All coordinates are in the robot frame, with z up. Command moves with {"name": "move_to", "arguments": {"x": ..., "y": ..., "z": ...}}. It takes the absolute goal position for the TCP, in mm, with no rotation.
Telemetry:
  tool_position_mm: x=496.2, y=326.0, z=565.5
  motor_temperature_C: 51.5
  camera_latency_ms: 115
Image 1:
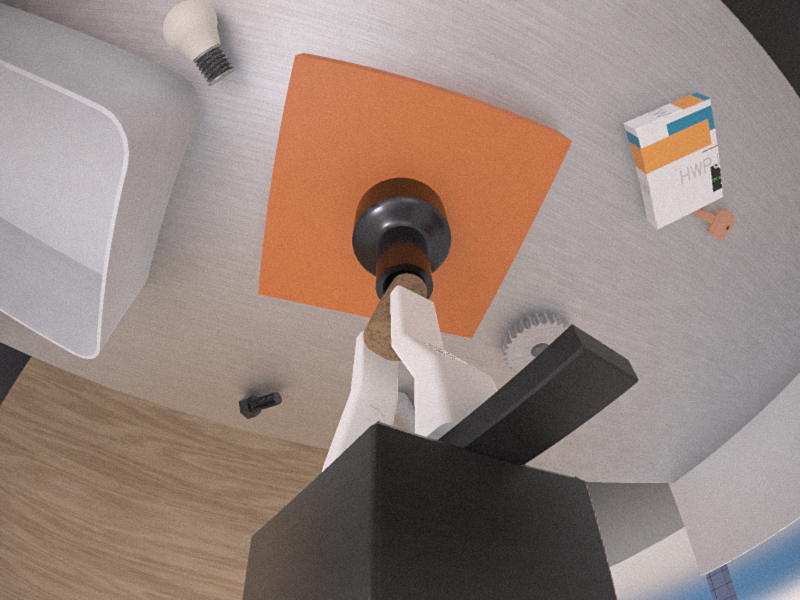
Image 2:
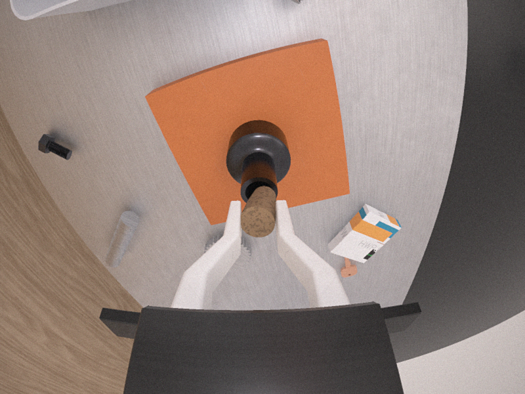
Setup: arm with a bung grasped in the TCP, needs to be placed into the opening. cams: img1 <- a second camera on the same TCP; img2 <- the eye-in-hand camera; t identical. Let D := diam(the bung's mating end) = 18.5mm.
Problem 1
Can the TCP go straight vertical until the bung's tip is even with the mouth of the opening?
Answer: {"name": "move_to", "arguments": {"x": 496.2, "y": 326.0, "z": 561.1}}
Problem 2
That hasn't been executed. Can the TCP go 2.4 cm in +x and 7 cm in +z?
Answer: {"name": "move_to", "arguments": {"x": 520.2, "y": 326.0, "z": 635.5}}
